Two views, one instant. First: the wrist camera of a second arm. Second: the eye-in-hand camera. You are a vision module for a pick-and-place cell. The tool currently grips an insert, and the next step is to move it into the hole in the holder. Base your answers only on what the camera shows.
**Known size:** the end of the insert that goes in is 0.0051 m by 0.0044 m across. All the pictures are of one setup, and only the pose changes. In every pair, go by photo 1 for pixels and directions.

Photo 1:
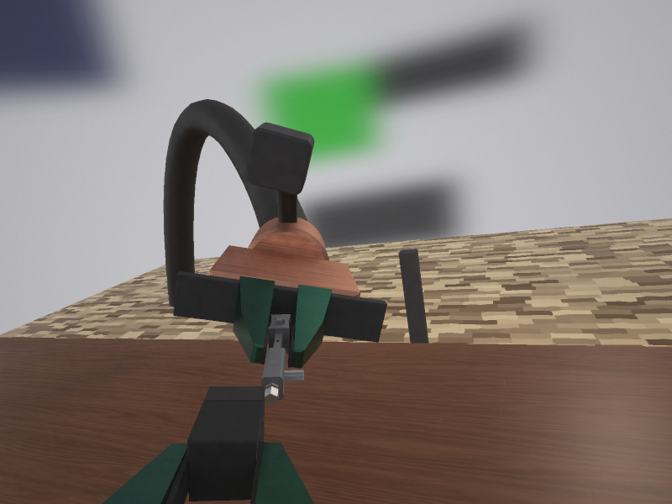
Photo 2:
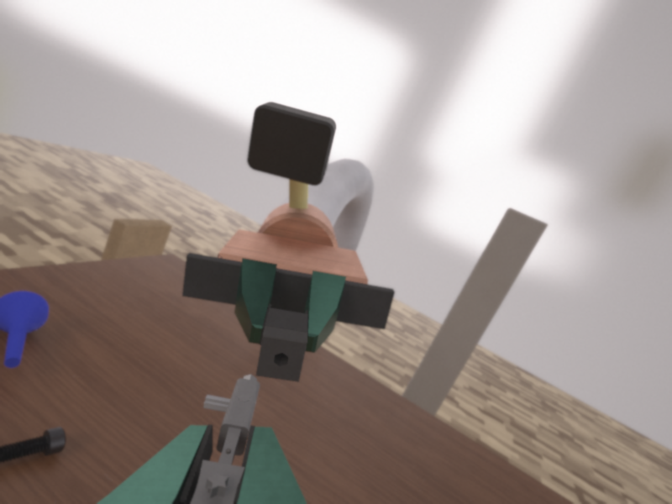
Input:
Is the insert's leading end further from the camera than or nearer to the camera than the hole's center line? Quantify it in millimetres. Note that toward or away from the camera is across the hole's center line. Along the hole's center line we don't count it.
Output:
Further, 1.7 mm

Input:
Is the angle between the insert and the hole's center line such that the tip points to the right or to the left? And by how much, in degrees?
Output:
Left, 1 deg

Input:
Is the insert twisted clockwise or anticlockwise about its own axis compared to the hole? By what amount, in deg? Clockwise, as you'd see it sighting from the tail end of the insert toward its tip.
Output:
Clockwise, 3 deg

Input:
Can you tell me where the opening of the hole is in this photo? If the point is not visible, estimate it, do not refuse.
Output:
(237, 410)

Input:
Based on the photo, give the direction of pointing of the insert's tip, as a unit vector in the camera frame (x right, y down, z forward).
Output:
[0.07, 0.24, -0.97]

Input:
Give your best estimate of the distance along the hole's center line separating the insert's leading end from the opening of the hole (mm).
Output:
10.3 mm

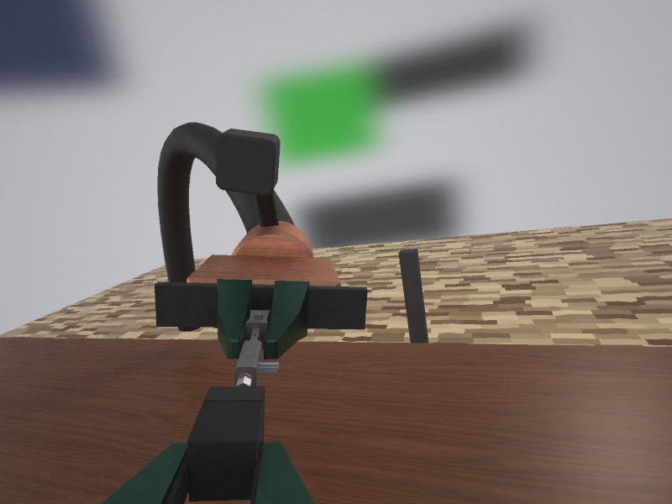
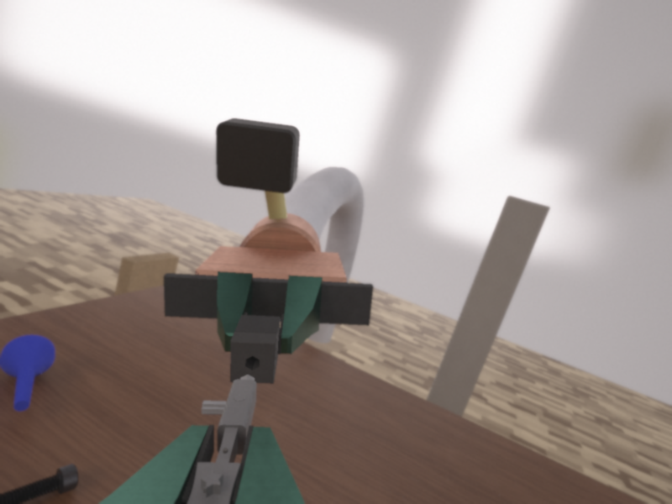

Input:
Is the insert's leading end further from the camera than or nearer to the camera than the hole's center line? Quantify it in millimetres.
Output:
0.0 mm

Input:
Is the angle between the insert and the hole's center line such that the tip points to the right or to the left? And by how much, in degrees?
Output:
0 deg

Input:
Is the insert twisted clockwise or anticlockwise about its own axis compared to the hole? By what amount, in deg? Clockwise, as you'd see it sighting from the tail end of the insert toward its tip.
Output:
0 deg

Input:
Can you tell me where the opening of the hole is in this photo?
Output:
(237, 410)

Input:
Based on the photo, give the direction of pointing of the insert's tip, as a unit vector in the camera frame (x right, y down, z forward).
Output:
[0.08, 0.21, -0.97]

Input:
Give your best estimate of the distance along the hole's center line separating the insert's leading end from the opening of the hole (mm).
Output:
11.5 mm

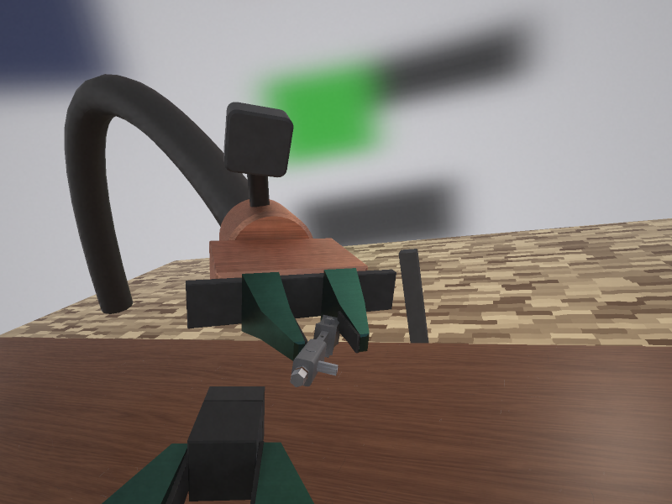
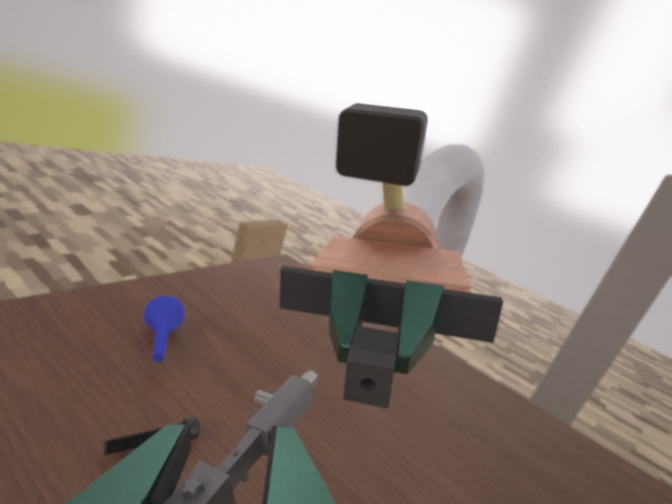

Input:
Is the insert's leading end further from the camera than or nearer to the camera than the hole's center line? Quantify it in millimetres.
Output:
Nearer, 6.9 mm

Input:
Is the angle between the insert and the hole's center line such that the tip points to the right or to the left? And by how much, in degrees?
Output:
Left, 16 deg

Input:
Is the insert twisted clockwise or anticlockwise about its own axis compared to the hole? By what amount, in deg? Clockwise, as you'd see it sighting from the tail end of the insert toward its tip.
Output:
Anticlockwise, 6 deg

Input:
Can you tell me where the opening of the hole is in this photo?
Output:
(237, 410)

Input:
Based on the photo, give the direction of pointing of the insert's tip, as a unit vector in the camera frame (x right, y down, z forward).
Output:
[-0.19, 0.10, -0.98]

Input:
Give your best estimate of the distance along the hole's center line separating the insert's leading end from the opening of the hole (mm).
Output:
8.1 mm
